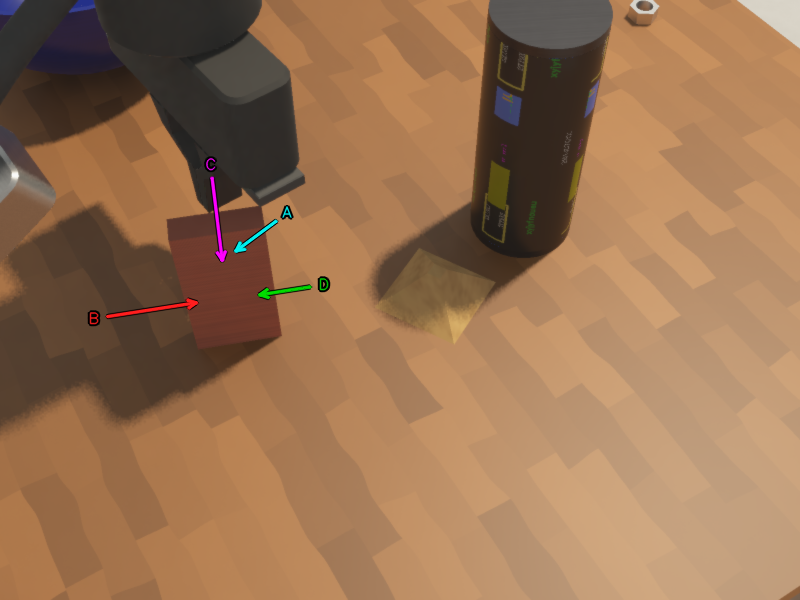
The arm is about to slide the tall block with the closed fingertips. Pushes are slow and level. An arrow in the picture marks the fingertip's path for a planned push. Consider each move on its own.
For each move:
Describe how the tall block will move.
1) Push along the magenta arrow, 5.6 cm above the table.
It starts to tip over.
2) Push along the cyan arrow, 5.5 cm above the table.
It starts to tip over.
